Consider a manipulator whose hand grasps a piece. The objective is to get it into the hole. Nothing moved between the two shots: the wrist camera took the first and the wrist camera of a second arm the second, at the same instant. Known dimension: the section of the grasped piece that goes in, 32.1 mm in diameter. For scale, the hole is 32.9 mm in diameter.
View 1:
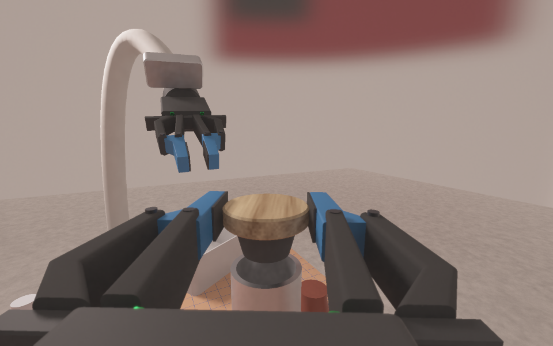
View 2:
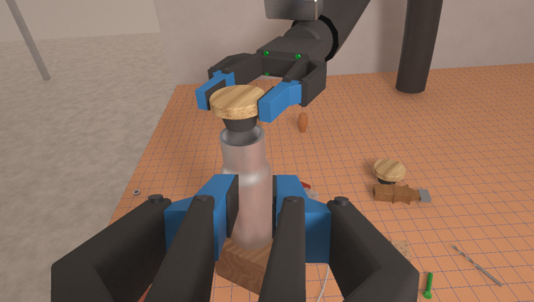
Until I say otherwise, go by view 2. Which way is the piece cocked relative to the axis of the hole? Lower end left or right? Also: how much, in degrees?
0 degrees
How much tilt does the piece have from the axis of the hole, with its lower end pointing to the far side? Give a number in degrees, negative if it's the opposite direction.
0
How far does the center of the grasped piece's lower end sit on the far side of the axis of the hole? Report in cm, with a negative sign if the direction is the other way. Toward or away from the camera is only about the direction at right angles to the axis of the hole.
0.00
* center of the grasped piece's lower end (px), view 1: (266, 250)
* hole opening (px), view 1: (266, 266)
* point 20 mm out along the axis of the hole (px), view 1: (266, 231)
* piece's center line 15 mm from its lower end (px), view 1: (266, 224)
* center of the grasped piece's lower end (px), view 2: (241, 124)
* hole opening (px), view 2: (242, 133)
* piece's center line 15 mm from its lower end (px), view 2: (239, 108)
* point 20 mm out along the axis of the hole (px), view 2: (239, 112)
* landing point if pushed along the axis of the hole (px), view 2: (242, 133)
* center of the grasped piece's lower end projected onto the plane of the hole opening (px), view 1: (266, 266)
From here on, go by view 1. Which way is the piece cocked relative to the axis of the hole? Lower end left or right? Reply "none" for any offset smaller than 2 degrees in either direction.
none
